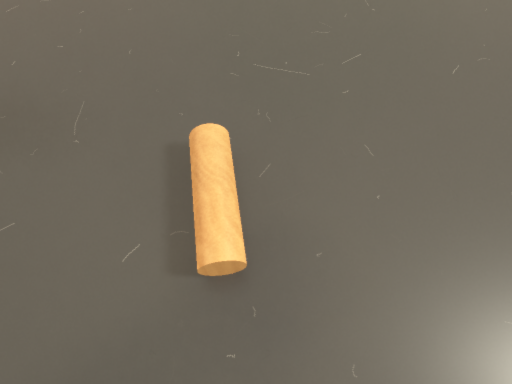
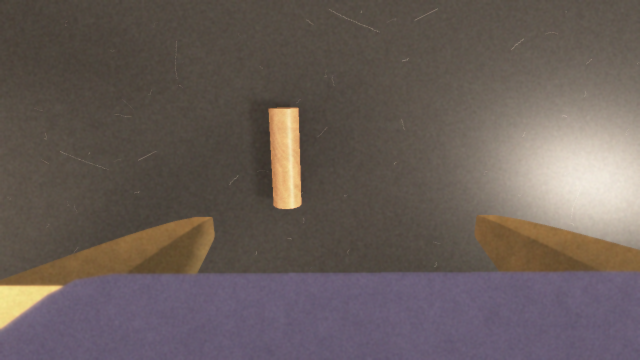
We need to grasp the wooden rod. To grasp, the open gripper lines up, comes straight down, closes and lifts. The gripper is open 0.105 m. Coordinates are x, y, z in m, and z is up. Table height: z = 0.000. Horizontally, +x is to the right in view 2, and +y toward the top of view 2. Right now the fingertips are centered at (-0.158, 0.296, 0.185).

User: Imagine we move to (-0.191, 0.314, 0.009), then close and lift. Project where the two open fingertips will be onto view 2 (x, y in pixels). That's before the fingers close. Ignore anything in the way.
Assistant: (236, 130) and (353, 129)

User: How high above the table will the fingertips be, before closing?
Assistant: 0.009 m

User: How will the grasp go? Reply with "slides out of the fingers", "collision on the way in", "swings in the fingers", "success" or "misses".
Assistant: success

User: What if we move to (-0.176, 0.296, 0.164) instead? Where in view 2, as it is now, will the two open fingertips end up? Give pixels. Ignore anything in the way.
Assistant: (188, 209) and (415, 207)

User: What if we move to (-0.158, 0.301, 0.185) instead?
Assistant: (212, 214) and (476, 212)
